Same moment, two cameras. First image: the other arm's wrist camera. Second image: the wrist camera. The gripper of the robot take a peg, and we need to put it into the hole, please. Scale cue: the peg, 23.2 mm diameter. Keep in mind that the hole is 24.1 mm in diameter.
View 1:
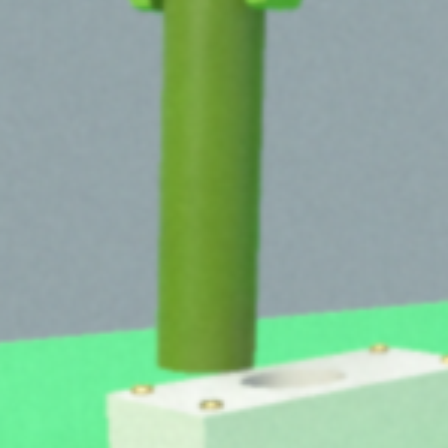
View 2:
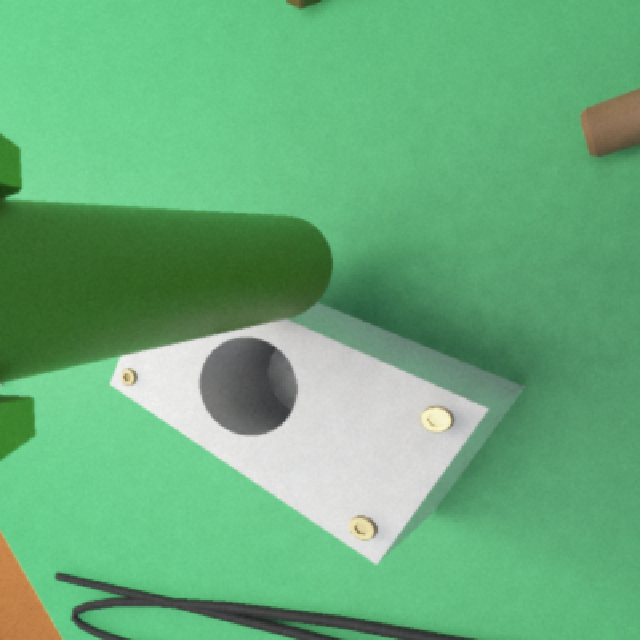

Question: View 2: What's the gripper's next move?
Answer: Swing the peg's tail end 5° up in the image, pivoting on its tip. Shift the peg 27.0 mm down in the image and 8.6 mm farther from the camera. Then slide it straight in.
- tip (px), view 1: [206, 364]
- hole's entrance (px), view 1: [293, 378]
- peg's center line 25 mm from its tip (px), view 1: [208, 262]
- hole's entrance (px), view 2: [245, 386]
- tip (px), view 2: [276, 268]
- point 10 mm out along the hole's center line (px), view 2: [224, 390]
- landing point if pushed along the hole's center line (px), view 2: [278, 269]
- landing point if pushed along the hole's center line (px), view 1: [206, 369]
